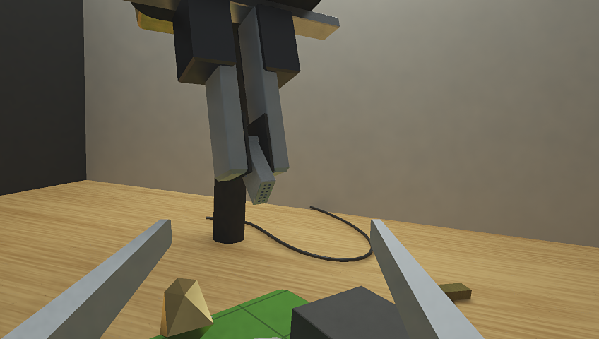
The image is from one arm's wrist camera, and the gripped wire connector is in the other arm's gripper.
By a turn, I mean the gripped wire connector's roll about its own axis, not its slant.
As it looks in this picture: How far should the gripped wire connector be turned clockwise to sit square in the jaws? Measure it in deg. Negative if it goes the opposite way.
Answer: 5

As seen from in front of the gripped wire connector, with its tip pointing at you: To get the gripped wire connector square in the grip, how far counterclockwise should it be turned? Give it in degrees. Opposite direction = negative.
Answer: -5
